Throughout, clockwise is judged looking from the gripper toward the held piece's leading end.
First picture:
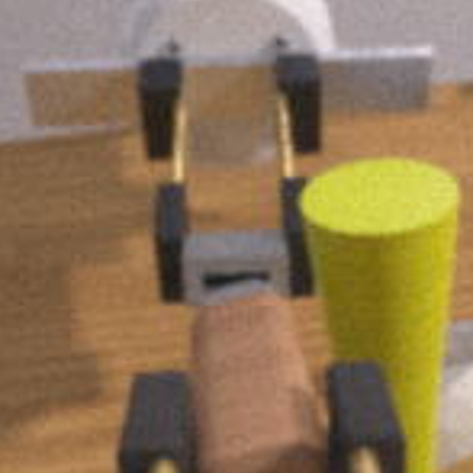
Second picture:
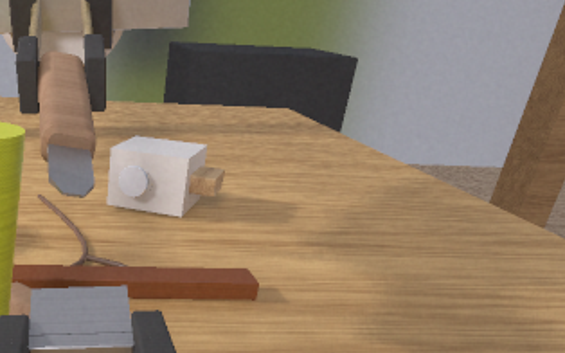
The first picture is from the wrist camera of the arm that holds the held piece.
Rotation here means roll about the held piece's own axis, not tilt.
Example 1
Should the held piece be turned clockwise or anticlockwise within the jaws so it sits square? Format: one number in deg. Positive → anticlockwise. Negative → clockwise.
-13
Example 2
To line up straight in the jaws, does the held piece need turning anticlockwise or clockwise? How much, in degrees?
13° clockwise
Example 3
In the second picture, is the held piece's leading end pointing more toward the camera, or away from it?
Toward
